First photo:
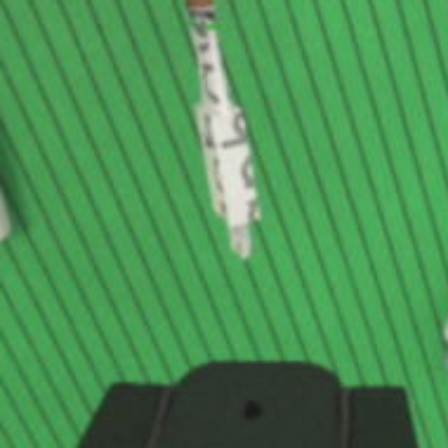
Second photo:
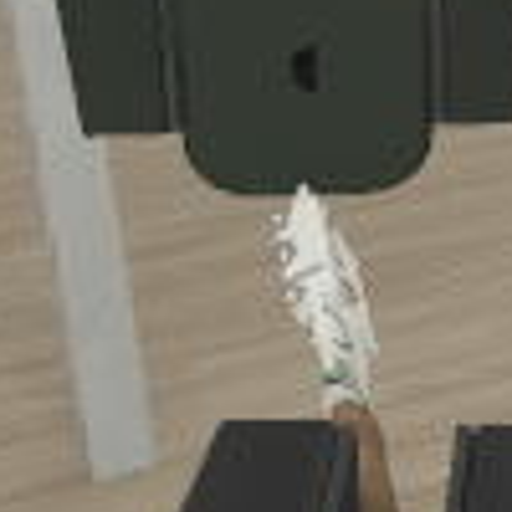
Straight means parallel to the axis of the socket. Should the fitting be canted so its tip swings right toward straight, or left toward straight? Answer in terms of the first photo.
Left
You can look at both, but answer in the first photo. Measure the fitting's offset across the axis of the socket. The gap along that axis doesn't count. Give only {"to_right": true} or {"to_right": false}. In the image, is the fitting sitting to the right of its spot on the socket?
{"to_right": false}
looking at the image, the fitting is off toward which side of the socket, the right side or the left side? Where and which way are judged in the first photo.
the left side
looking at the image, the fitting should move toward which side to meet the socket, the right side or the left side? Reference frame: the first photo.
the right side
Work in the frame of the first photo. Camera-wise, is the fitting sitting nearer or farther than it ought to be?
farther
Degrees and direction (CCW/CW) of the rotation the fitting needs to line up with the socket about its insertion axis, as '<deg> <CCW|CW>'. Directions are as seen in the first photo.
24 CW
